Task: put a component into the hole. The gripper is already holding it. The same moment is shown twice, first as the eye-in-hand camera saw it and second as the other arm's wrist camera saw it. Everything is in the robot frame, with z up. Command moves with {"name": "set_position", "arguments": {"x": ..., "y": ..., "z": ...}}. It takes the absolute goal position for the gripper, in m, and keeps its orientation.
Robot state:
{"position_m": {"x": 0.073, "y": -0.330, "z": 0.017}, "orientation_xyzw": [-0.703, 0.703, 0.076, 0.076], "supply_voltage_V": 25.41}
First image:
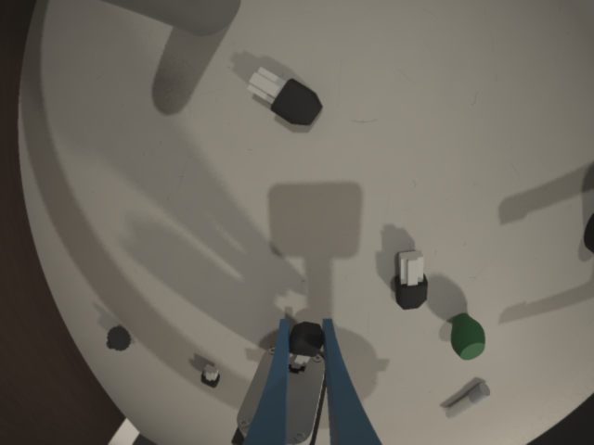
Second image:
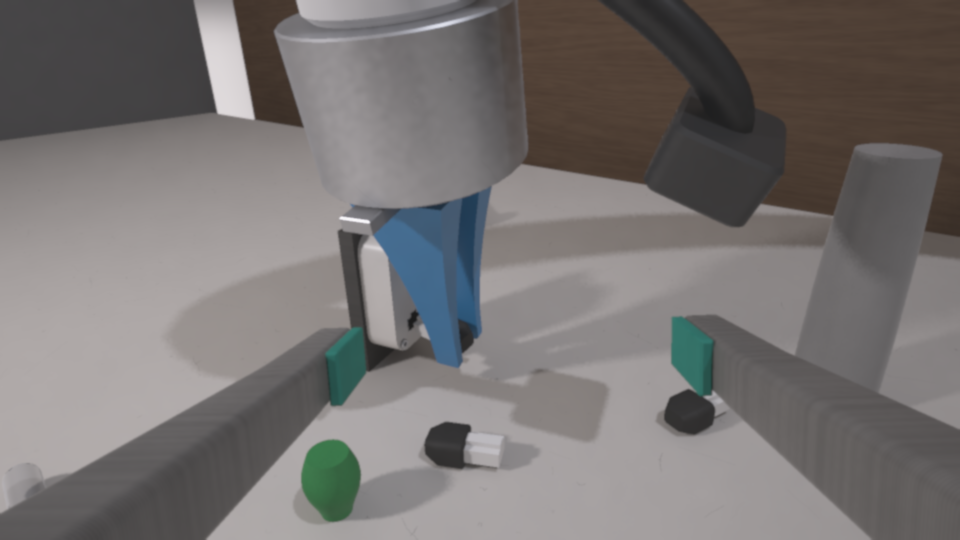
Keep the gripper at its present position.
{"name": "set_position", "arguments": {"x": 0.073, "y": -0.330, "z": 0.017}}
